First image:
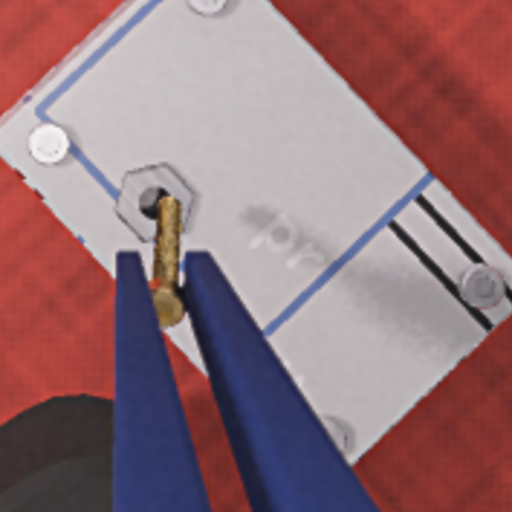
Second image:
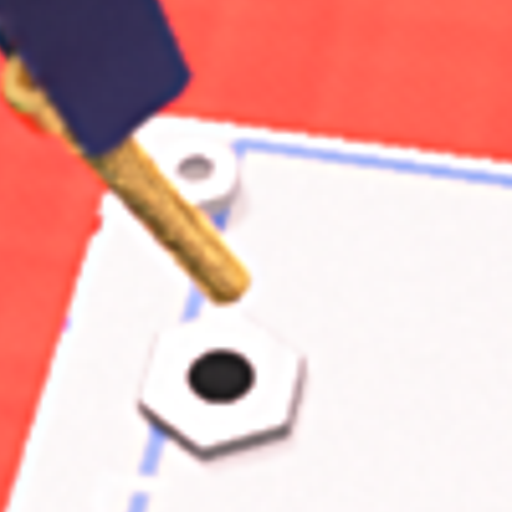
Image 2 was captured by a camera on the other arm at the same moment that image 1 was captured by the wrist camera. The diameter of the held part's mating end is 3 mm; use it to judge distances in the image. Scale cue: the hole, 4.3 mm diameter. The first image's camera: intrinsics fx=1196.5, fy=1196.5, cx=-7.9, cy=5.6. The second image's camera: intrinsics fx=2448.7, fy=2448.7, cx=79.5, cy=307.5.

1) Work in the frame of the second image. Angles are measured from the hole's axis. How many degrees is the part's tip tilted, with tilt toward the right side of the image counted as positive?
24°

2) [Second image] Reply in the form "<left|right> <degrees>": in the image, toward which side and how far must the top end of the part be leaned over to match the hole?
right 24

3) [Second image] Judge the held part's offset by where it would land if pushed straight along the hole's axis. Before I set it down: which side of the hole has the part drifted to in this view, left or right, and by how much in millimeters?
Right, 0.8 millimeters

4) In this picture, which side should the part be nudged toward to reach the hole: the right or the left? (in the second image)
It should be nudged toward the left.
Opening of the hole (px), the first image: (155, 203)
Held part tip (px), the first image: (170, 207)
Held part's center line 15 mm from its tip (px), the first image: (165, 275)
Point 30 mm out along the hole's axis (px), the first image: (196, 238)
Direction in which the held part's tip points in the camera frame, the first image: [0.17, -0.33, 0.93]
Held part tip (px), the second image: (229, 286)
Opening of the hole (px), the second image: (220, 376)
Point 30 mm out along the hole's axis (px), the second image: (199, 20)
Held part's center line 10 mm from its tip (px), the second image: (146, 192)
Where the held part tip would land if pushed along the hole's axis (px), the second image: (234, 377)
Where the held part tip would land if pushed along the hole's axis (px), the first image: (159, 198)
